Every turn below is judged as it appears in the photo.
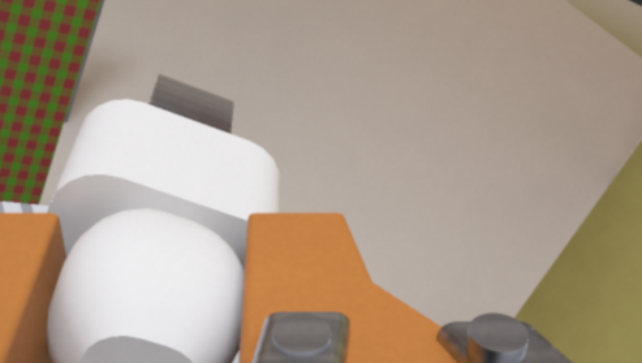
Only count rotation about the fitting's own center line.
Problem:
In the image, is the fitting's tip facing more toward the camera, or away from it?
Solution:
Away

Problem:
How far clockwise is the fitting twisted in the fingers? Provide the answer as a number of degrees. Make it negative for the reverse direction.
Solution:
22.6

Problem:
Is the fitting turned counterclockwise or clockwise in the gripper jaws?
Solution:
Clockwise
